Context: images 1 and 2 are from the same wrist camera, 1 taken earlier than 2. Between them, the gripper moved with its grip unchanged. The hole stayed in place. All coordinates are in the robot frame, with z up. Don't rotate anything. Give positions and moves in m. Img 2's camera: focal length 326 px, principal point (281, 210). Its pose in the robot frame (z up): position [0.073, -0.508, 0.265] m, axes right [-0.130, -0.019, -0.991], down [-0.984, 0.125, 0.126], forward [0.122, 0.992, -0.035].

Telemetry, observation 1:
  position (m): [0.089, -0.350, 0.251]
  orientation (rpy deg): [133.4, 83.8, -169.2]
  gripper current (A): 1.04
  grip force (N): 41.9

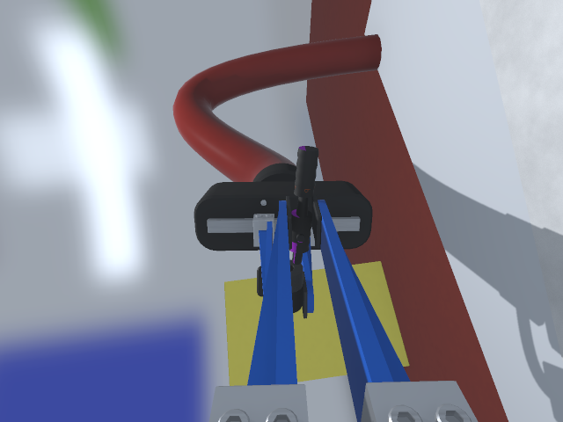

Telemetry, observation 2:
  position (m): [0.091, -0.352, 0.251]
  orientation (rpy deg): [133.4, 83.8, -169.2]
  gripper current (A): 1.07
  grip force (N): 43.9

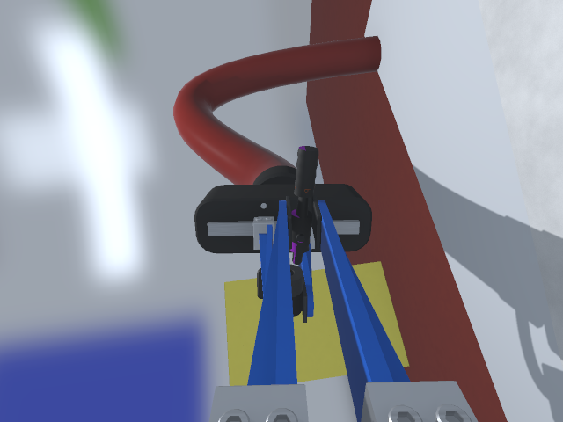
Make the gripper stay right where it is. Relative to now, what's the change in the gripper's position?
[0.000, 0.000, 0.000]

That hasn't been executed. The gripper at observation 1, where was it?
[0.089, -0.350, 0.251]

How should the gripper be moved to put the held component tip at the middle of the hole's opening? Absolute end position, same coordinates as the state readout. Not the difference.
[0.086, -0.351, 0.256]
